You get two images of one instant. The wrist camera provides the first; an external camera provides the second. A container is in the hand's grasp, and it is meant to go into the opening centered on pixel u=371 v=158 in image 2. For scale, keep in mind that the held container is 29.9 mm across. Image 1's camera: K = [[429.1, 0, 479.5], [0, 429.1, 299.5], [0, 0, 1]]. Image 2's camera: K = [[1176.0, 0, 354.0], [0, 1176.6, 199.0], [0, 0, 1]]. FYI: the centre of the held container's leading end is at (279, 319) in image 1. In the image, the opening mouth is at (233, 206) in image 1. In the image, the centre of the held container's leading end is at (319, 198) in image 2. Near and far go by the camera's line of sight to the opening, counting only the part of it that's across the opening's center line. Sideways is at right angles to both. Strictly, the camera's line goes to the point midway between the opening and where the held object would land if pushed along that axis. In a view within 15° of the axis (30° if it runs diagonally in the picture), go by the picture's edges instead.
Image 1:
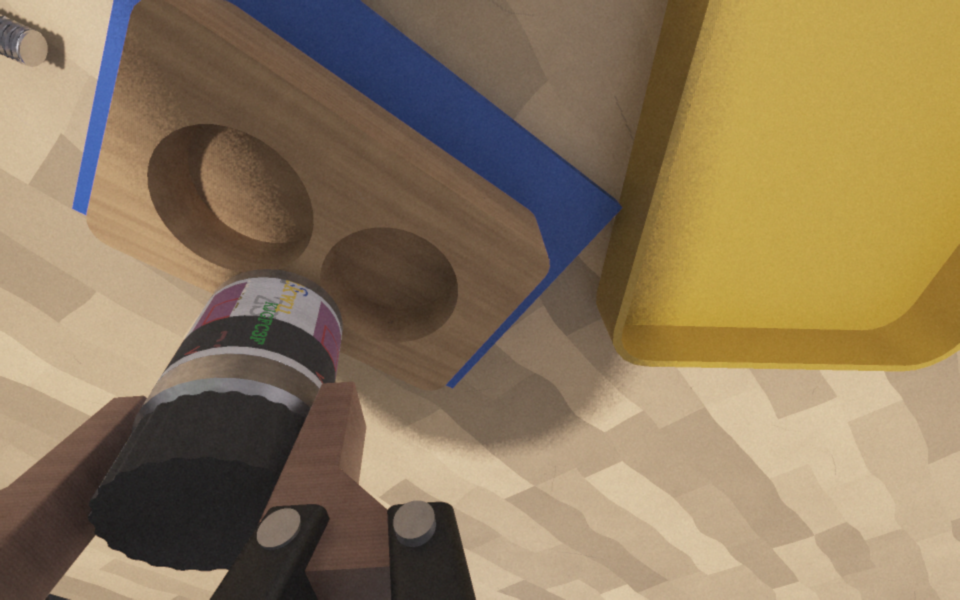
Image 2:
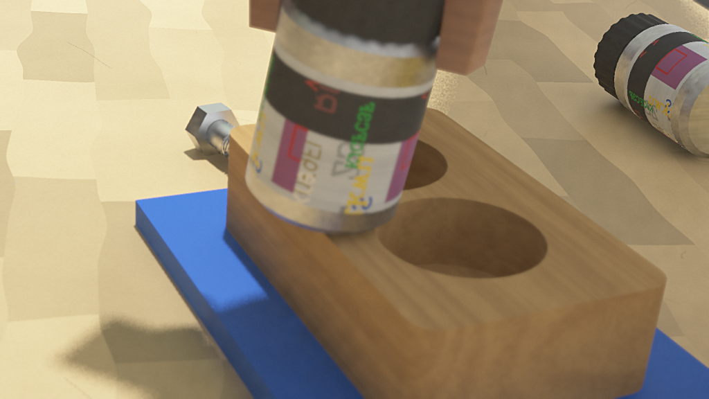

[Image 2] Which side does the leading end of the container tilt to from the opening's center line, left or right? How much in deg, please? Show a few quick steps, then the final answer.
Leading end at (319, 198)
30 mm back along its center line: (355, 56)
If it were straight, that would be at (331, 50)
The difference has a component of 24.4 px right
At about 5.5 px/mm, that's 24.4 / 5.5 = 4.4 mm
Its back end leans asin(4.4 / 30) = 8° that way, so its leading end points left
=> left, 8 deg
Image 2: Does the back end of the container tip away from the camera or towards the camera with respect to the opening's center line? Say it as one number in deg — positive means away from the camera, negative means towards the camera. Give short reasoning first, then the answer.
Leading end at (319, 198)
30 mm back along its center line: (355, 56)
If it were straight, that would be at (331, 50)
The difference has a component of 2.5 px towards the camera
At about 1.77 px/mm, that's 2.5 / 1.77 = 1.4 mm
Its back end leans asin(1.4 / 30) = 3° that way, so its leading end points away from the camera
=> -3
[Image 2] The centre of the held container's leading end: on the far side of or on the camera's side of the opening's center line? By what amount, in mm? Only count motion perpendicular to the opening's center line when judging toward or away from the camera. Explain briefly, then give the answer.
Image 2: leading end at (319, 198), opening at (371, 158)
Image 1: leading end at (279, 319), opening at (233, 206)
Let g be the gap along the axis, d the offset away from image 2's camera, and s the offset to the right in image 2
s ≈ -9.8 mm
In image 2 it looks -8.7 mm out along the axis: 0.92 g + 0.4 d + 0.01 s = -8.7
In image 1 it looks 24.7 mm across the axis (down is positive): -0.99 d + 0.16 s = 24.7
Solving: g = 2.2 mm, d = -26.5 mm
=> camera's side, 26.5 mm
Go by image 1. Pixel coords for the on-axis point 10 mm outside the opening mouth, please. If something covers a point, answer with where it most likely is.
(210, 226)
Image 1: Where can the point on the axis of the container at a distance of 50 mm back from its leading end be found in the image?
(209, 513)
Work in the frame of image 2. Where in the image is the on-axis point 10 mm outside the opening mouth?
(375, 114)
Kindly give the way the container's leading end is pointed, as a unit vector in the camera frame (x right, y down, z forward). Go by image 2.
[-0.23, 0.85, 0.47]
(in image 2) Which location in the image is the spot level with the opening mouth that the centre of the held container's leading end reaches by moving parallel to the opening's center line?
(318, 208)
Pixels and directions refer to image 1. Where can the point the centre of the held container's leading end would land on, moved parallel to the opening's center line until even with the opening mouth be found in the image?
(282, 313)
